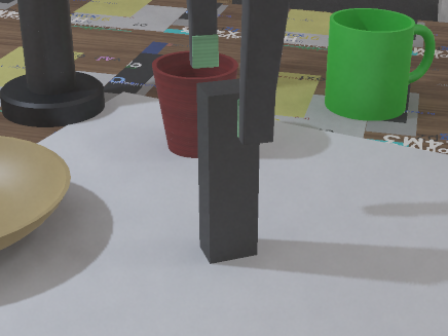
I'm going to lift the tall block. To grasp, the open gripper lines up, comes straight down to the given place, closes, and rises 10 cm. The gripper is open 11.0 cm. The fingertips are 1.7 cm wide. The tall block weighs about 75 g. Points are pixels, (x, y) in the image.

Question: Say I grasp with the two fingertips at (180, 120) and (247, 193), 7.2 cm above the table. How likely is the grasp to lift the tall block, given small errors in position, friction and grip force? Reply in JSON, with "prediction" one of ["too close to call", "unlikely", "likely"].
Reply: {"prediction": "likely"}
